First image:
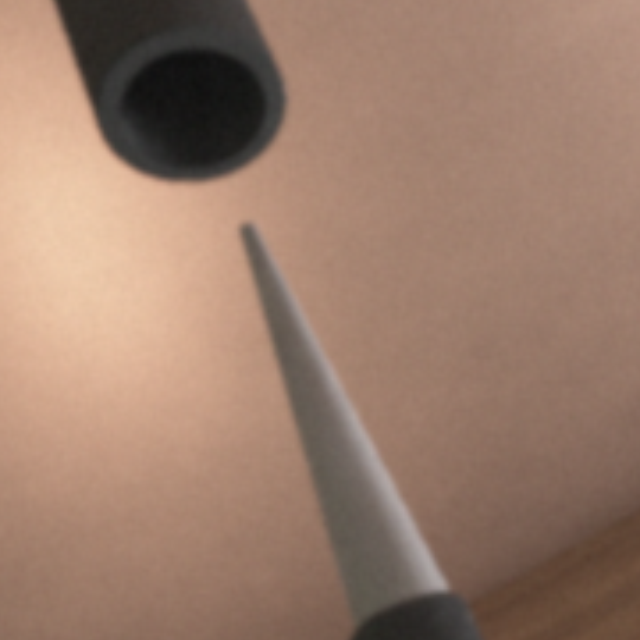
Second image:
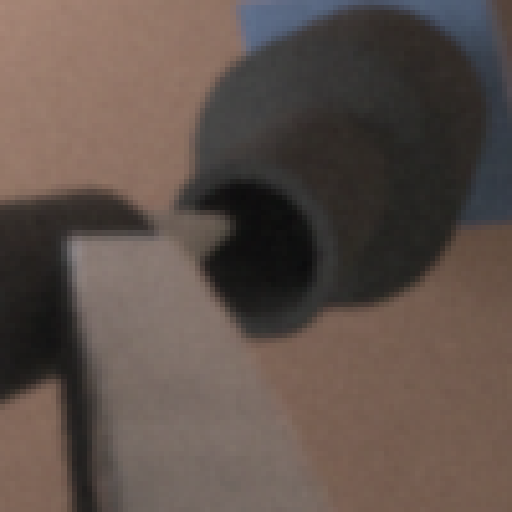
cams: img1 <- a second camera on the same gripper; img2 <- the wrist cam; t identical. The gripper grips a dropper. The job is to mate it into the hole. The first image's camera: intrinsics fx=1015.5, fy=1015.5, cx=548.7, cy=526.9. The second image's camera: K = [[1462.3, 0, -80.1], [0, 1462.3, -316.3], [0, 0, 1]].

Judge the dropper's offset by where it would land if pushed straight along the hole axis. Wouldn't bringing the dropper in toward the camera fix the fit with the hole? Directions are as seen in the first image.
Yes
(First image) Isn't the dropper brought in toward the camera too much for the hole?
No
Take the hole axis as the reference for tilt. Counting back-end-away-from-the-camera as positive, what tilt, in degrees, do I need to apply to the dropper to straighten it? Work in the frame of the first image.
-7 degrees
